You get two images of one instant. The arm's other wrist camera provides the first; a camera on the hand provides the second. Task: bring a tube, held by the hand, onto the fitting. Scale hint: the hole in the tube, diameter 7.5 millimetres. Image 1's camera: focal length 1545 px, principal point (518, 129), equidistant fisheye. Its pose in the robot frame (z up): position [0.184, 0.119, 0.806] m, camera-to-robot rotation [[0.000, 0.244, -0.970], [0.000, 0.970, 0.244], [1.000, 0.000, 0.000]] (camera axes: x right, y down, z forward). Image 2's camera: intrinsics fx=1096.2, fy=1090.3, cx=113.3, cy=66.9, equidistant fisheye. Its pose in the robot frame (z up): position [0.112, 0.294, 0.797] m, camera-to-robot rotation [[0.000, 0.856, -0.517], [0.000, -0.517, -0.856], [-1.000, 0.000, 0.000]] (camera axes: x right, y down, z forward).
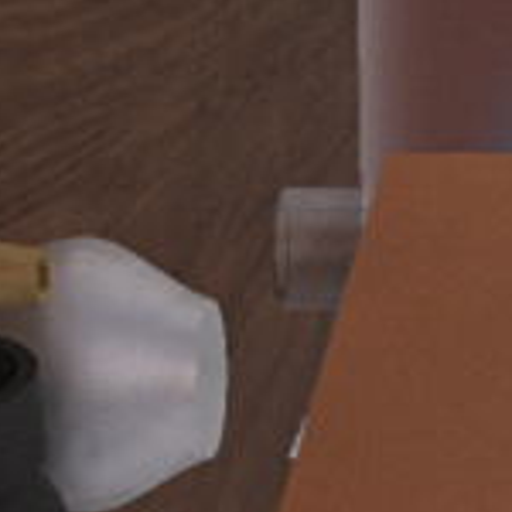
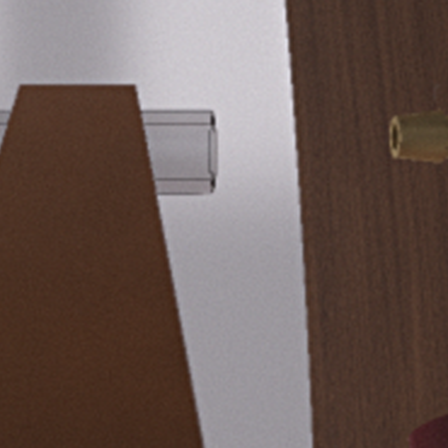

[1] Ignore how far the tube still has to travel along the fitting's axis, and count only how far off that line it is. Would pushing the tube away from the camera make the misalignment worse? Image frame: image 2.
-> Yes
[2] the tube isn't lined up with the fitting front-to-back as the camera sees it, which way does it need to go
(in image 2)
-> forward, toward the camera
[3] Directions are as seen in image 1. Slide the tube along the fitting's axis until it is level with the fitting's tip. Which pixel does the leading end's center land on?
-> (38, 245)
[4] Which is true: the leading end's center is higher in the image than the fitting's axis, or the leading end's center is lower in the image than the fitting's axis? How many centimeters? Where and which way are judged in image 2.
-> 0.18 cm lower
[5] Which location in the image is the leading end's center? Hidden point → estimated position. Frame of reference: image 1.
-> (281, 248)
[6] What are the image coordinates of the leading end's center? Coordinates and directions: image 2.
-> (213, 152)
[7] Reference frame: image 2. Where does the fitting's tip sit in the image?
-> (394, 136)
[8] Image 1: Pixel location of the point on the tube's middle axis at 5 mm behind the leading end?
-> (334, 249)
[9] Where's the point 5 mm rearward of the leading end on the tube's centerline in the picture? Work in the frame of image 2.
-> (175, 152)
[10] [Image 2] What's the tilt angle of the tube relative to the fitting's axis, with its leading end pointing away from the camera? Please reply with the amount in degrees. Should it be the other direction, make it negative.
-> 0
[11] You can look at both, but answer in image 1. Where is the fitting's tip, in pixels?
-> (42, 276)
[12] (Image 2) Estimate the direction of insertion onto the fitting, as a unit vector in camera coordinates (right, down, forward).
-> [1.00, 0.00, 0.00]
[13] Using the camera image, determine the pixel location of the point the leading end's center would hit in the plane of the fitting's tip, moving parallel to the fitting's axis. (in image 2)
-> (389, 150)
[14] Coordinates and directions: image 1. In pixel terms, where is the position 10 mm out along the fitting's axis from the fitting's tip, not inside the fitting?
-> (141, 277)
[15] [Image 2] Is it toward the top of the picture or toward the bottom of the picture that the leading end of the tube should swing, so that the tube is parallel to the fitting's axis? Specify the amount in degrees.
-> 0°
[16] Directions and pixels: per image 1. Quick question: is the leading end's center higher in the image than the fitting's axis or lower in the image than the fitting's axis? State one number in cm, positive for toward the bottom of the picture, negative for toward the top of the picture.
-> -0.29
